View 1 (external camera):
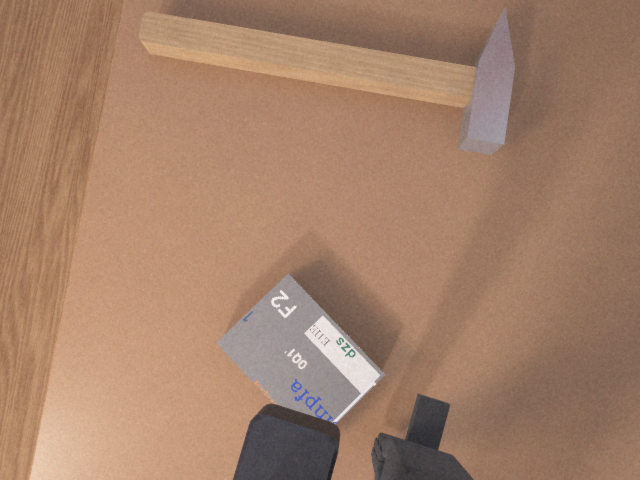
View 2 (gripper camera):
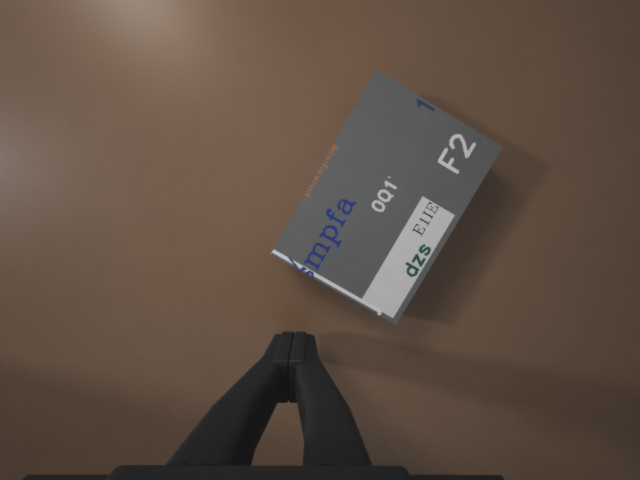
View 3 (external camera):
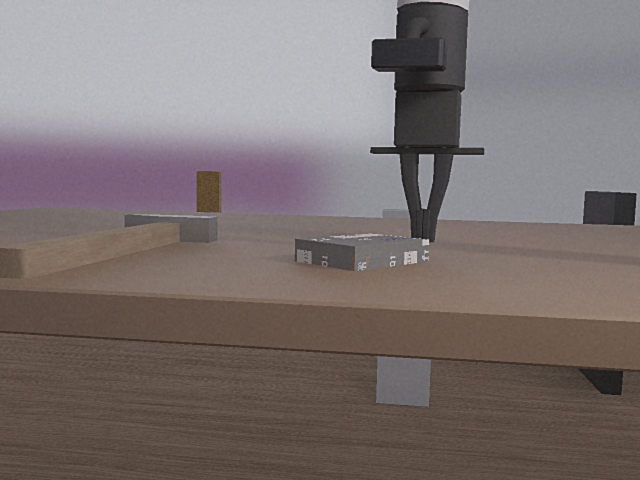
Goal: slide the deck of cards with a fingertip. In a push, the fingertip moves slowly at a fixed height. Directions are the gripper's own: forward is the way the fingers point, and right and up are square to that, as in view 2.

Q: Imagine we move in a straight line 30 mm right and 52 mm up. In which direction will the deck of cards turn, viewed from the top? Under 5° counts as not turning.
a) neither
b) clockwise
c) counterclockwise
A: a

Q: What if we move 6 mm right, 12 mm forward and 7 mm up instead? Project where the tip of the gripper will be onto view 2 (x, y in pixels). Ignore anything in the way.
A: (307, 327)

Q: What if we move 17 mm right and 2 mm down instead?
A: (328, 353)

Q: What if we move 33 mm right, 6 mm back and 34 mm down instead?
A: (360, 421)

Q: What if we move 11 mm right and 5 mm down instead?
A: (315, 357)
